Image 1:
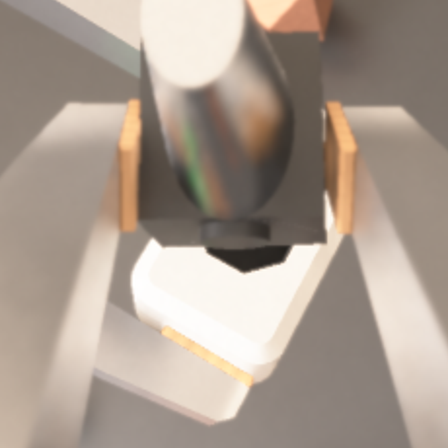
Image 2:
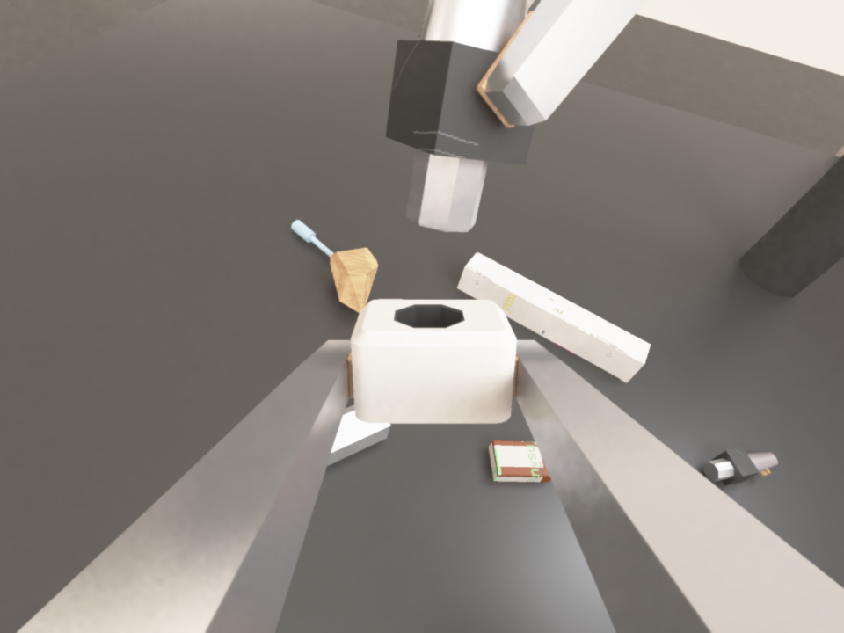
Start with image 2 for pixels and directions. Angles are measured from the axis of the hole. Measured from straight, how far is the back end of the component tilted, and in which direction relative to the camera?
4°, toward the camera

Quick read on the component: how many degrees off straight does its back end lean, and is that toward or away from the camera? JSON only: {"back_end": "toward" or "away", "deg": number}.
{"back_end": "toward", "deg": 4}

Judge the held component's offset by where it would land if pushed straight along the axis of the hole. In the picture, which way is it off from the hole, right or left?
right

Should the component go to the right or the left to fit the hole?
It should go to the left.

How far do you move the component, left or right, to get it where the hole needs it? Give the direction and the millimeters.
2.0 mm left

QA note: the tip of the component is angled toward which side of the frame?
Left
